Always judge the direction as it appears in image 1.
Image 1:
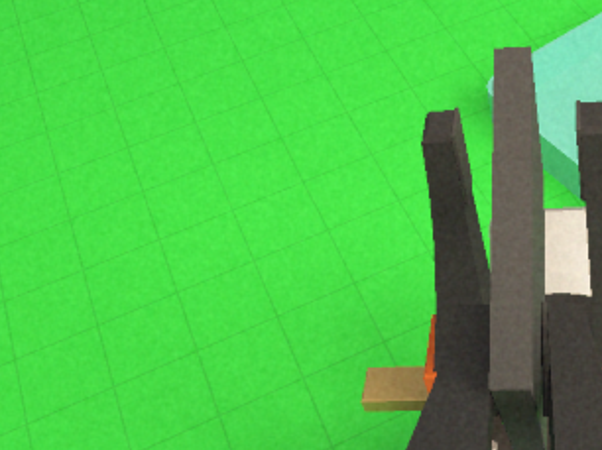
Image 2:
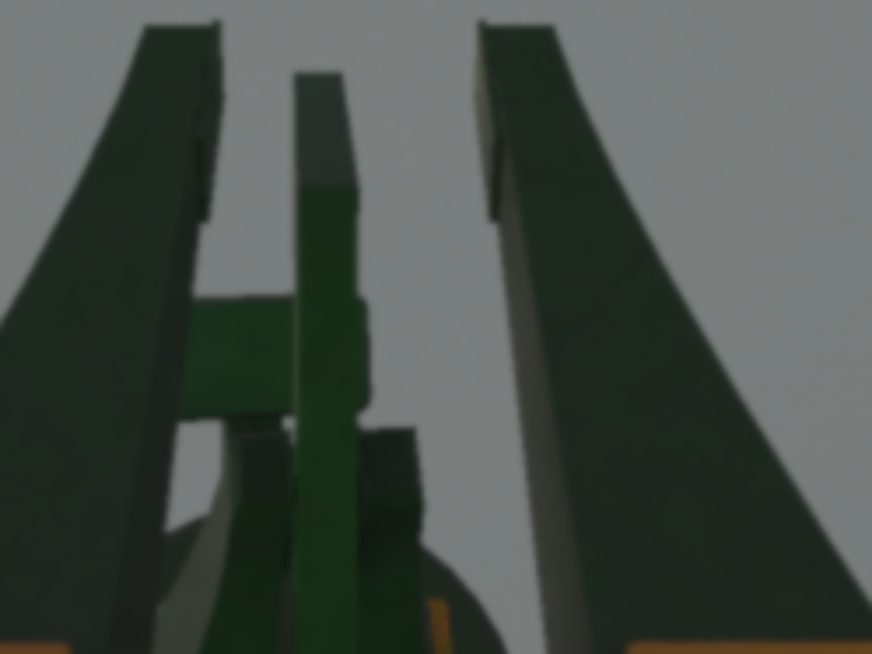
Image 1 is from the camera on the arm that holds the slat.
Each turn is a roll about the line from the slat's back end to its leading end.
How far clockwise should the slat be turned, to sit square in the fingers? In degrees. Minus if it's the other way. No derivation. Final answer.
+4
